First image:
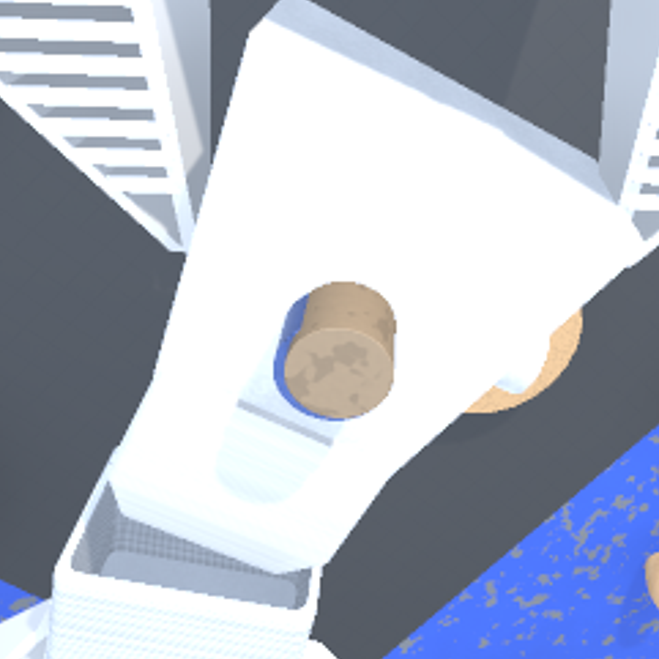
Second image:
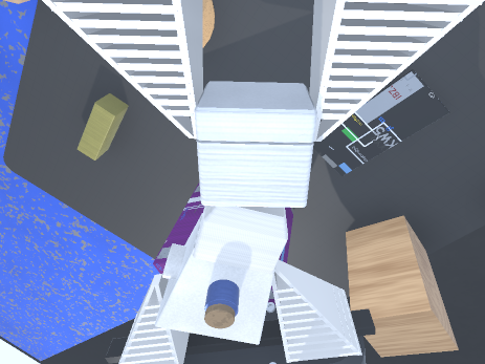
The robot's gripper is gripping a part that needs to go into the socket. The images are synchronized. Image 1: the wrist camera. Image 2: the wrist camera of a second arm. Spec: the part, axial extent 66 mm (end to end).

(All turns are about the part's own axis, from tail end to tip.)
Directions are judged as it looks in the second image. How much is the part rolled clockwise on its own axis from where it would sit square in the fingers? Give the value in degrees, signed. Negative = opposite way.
0.2

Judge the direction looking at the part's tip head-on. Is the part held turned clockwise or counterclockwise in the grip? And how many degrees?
0.2° clockwise

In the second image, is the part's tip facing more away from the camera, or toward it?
toward
